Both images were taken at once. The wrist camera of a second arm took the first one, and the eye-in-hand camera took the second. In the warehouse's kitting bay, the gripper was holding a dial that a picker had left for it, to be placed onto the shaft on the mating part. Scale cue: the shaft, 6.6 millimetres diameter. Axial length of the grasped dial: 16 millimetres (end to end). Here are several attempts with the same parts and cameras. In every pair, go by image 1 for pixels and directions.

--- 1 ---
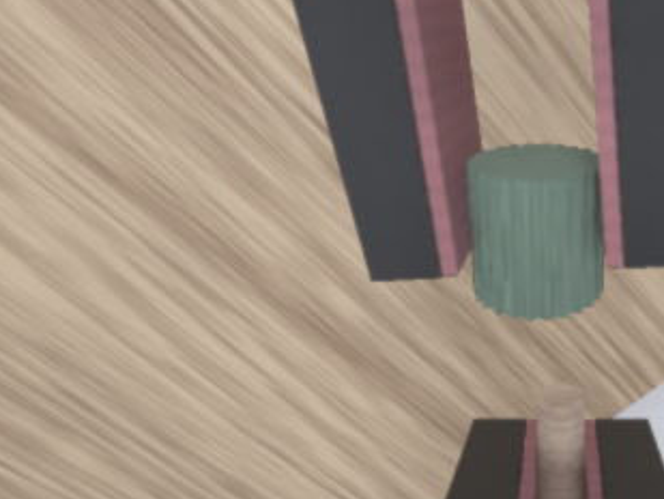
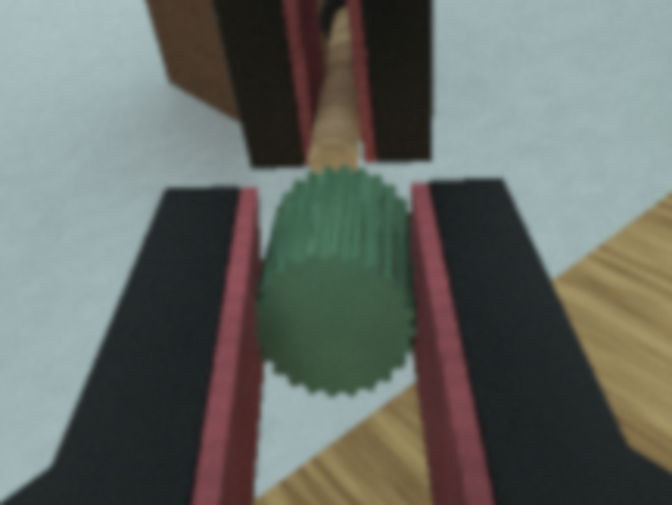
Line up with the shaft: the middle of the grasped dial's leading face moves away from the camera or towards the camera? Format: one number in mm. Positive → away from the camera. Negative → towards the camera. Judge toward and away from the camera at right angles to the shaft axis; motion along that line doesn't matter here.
1.9
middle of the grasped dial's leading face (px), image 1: (538, 287)

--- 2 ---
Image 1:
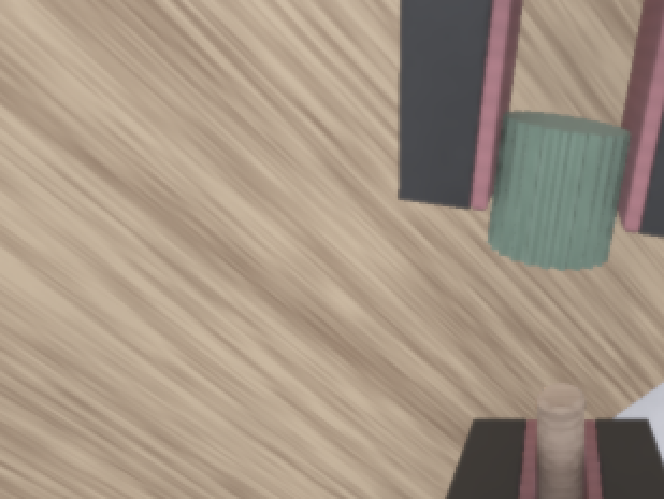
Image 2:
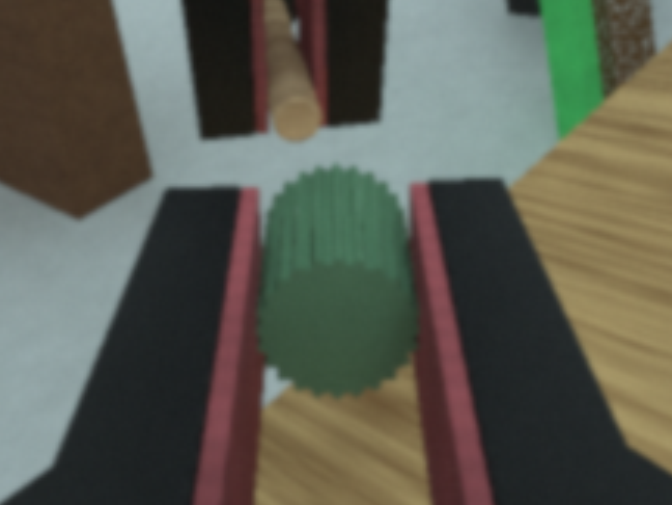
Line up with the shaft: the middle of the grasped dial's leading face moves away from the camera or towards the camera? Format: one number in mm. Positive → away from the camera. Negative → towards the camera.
-3.3
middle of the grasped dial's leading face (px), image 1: (548, 247)

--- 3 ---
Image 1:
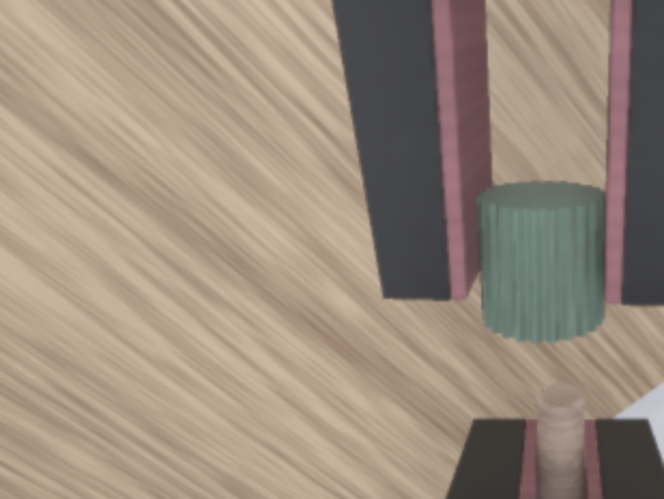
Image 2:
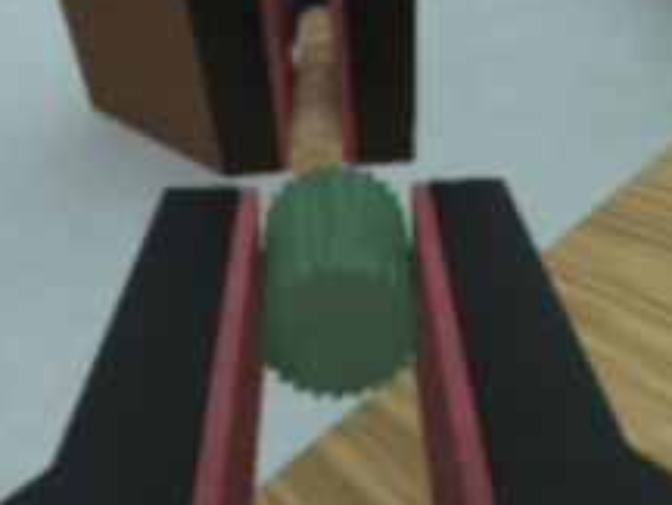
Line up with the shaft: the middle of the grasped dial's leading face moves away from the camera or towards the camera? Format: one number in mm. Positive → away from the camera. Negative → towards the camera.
-0.6
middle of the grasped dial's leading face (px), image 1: (543, 315)
